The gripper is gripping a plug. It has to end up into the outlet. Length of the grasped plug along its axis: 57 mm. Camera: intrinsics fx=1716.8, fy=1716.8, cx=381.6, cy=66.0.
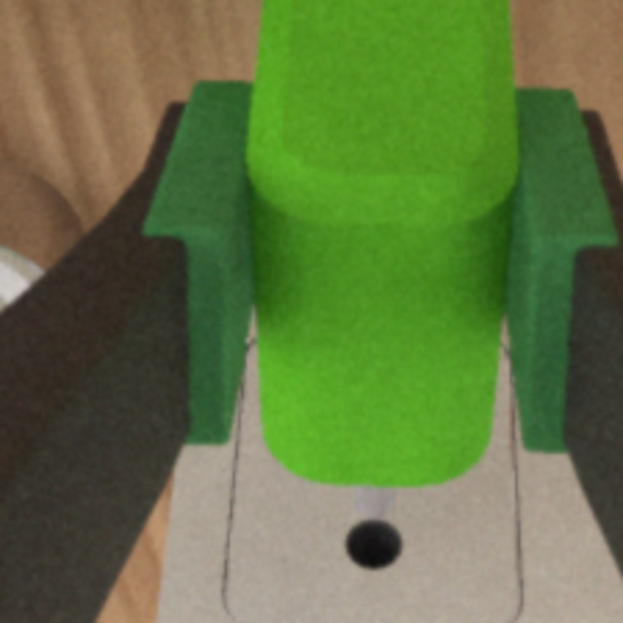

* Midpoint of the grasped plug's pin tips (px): (376, 428)
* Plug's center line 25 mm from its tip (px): (379, 278)
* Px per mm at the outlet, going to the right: 8.9
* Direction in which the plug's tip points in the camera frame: [-0.02, 0.74, 0.68]
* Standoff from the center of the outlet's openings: 0.8 cm
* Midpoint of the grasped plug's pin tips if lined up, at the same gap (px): (376, 428)
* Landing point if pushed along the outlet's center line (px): (375, 469)

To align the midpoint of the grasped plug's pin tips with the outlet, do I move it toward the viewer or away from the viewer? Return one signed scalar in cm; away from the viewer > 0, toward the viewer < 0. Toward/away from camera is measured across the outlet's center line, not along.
0.0

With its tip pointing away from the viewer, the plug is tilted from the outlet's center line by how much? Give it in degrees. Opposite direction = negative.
0

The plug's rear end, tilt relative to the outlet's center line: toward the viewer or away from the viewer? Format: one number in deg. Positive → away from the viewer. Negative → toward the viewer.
0

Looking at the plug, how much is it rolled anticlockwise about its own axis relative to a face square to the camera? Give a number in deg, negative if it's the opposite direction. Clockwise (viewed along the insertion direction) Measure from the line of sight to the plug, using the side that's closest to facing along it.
0
